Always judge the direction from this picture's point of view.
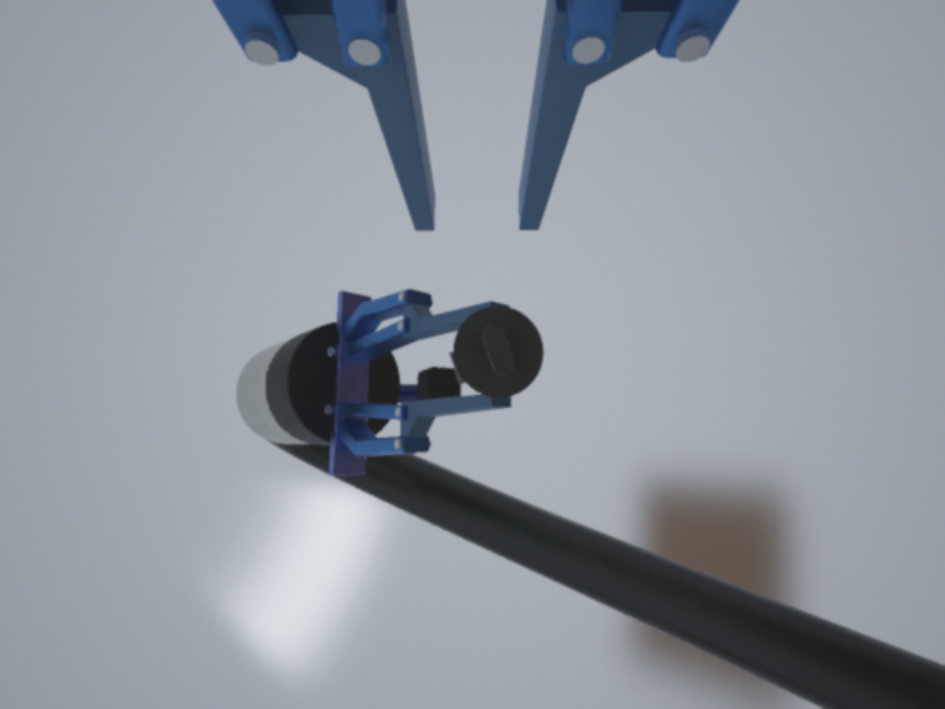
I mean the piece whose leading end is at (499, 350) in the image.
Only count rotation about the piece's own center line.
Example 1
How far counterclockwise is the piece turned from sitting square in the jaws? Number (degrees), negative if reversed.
20
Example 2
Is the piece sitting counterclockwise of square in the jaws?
Yes
